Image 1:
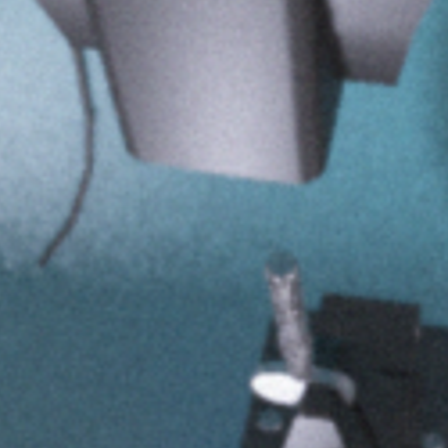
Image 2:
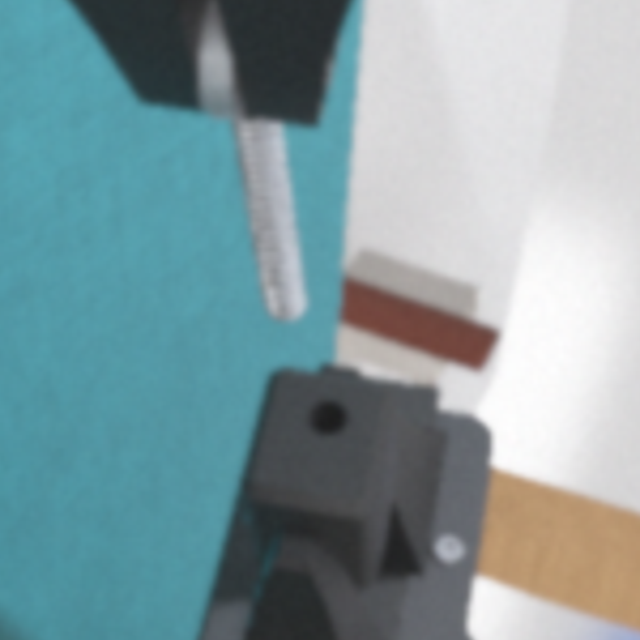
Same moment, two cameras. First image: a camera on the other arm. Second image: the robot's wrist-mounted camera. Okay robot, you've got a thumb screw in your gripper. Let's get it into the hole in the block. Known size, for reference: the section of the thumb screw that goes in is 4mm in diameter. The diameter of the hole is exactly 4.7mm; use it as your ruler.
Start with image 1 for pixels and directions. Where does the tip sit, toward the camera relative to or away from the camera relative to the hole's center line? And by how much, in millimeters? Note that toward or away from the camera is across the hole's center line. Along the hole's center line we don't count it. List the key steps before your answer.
Image 1: tip at x=281, y=264, hole at x=214, y=115
Image 2: tip at x=285, y=305, hole at x=328, y=417
Let g be the gap along the axis, d the offset away from image 1's camera, and s the offset to the right in image 1
s ≈ 4.3 mm
In image 1 it looks 18.3 mm out along the axis: 0.64 g - 0.76 d + 0.03 s = 18.3
In image 2 it looks 11.0 mm out along the axis: 0.46 g + 0.51 d - 0.72 s = 11.0
Solving: g = 29.6 mm, d = 1.0 mm
Answer: away, 1.0 mm
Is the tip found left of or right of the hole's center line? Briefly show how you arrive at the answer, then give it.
Tip at x=281, y=264, hole at x=214, y=115
Gap along the axis ≈ 29.4 mm
Pushed straight in, it lands at x=259, y=100
Its miss has a component of 46.5 px right
Scale that way ≈ 10.81 px/mm
Offset = 46.5 / 10.81 = 4.3 mm
Answer: right
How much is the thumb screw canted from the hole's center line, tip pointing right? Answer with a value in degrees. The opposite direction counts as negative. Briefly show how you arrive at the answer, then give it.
Tip at x=281, y=264
30 mm back along its center line: x=300, y=367
If it were straight, that would be at x=297, y=372
The difference has a component of 3.9 px right
At about 7.14 px/mm, that's 3.9 / 7.14 = 0.5 mm
Its back end leans asin(0.5 / 30) = 1° that way, so its tip points left
Answer: -1
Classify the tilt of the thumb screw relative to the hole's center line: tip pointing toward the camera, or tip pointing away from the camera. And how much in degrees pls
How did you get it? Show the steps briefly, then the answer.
Tip at x=281, y=264
30 mm back along its center line: x=300, y=367
If it were straight, that would be at x=297, y=372
The difference has a component of 4.0 px away from the camera
At about 6.36 px/mm, that's 4.0 / 6.36 = 0.6 mm
Its back end leans asin(0.6 / 30) = 1° that way, so its tip points toward the camera
Answer: toward, 1°
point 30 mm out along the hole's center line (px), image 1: x=246, y=280
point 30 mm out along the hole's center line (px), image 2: x=317, y=274
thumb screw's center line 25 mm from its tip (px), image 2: x=257, y=133
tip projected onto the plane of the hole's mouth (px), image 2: x=301, y=441
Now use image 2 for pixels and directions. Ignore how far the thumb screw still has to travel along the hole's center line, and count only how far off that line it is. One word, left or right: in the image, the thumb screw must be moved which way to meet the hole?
right
